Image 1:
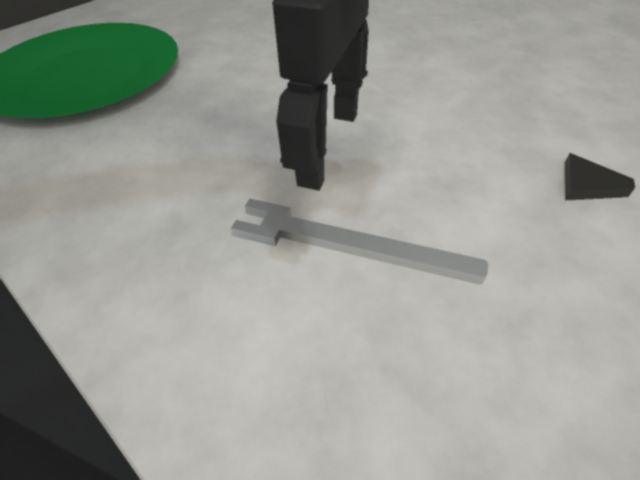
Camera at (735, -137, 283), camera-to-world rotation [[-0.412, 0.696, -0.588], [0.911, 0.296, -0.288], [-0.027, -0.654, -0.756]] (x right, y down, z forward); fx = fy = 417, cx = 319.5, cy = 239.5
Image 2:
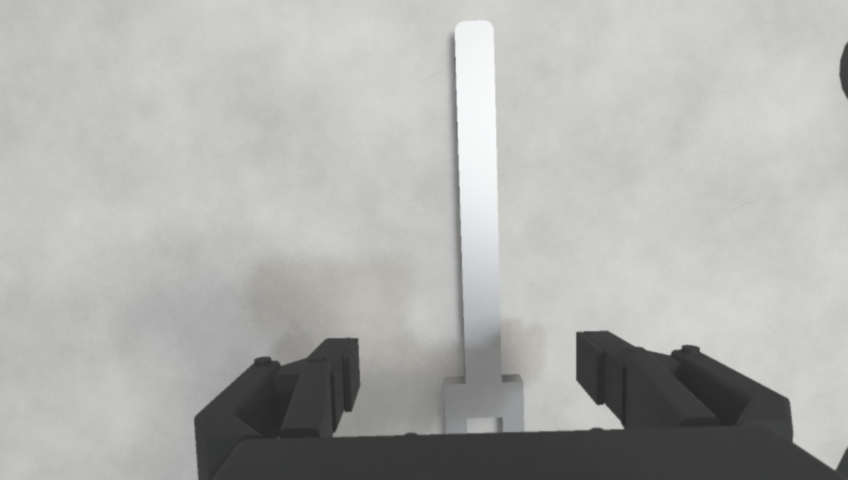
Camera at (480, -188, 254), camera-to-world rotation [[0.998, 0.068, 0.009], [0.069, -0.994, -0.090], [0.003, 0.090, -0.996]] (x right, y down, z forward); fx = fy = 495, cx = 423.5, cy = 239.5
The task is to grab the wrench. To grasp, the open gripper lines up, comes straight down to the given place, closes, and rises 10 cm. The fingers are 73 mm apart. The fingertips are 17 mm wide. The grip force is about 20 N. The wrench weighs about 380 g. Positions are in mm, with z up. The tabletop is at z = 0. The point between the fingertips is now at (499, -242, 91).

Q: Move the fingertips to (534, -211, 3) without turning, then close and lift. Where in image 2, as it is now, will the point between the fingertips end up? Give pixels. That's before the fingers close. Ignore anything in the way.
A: (524, 248)

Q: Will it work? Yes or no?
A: Yes

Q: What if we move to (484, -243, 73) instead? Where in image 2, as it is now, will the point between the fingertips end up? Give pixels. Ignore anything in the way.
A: (422, 343)

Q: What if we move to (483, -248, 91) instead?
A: (418, 373)

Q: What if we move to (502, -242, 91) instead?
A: (475, 359)

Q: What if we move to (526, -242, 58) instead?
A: (527, 336)

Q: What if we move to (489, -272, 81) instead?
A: (431, 429)

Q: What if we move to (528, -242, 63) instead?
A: (534, 340)

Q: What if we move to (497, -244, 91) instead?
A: (461, 364)

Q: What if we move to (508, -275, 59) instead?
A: (475, 414)
